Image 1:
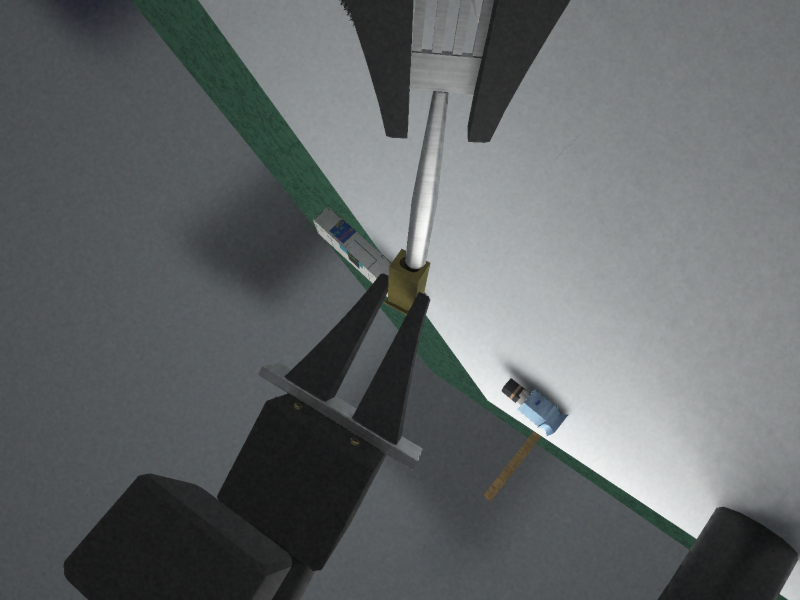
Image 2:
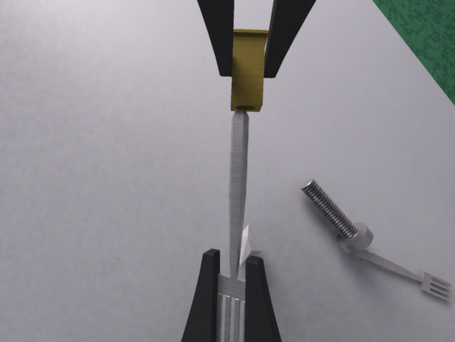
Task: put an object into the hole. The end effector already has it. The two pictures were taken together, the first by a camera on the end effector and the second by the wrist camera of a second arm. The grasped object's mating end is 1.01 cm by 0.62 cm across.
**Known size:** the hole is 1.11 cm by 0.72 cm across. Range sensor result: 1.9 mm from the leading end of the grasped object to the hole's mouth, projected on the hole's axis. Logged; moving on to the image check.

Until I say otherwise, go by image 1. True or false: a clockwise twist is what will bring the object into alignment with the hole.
True
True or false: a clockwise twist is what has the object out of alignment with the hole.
False
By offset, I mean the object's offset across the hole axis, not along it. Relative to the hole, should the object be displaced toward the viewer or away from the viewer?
Away from the viewer
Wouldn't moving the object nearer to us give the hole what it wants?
No
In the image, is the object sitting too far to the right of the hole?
Yes
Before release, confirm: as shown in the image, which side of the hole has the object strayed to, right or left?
Right
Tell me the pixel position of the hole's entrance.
x=409, y=264
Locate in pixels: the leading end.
x=414, y=265
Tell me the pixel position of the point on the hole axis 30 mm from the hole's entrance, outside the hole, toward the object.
x=414, y=226
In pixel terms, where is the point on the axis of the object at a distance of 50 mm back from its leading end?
x=425, y=192
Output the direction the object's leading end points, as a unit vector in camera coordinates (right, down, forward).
[-0.05, 0.48, 0.88]
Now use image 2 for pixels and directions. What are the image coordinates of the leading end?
x=240, y=110
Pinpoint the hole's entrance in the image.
x=245, y=107
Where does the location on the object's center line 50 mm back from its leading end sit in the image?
x=236, y=201
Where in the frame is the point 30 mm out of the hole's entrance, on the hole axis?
x=243, y=161
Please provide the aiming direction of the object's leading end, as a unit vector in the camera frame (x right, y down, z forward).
[0.04, -1.00, 0.03]
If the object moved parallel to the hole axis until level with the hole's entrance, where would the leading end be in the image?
x=240, y=107
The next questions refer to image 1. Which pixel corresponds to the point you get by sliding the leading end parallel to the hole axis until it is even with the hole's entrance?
x=414, y=267
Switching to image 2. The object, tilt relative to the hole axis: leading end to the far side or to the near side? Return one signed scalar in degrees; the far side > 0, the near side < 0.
0
